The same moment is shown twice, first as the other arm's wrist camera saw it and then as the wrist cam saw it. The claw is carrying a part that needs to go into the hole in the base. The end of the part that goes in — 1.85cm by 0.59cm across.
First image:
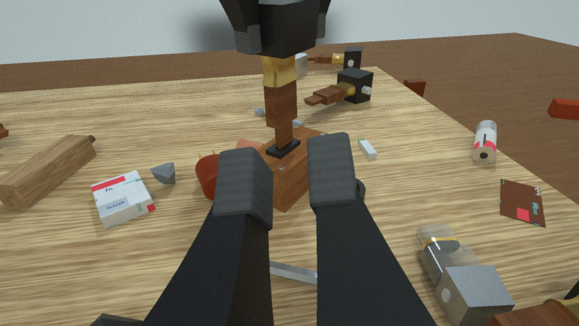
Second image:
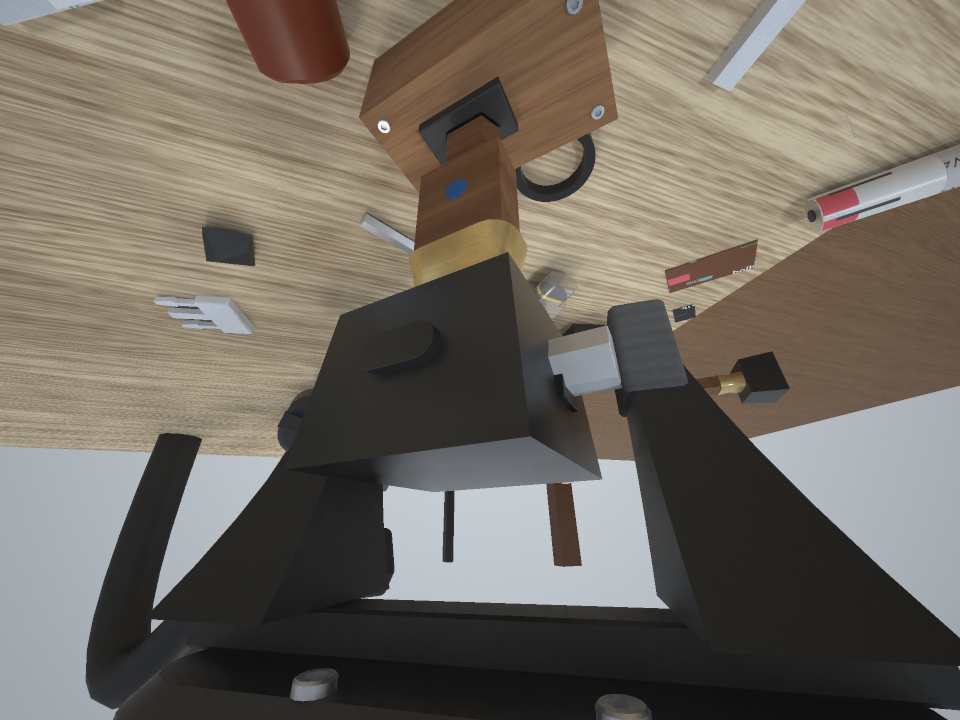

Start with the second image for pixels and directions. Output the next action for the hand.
It's lined up and straight, so guide it straight in.
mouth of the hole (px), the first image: (283, 144)
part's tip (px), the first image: (283, 144)
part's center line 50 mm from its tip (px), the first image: (280, 83)
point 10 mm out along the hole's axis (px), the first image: (282, 133)
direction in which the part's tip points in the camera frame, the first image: [0.03, 0.83, 0.56]
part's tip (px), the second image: (469, 133)
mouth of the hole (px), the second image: (468, 131)
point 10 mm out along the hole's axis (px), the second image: (468, 151)
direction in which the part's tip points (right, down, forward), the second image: [-0.01, -0.88, 0.47]
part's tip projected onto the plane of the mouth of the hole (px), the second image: (469, 132)
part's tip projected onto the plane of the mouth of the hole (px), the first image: (283, 144)
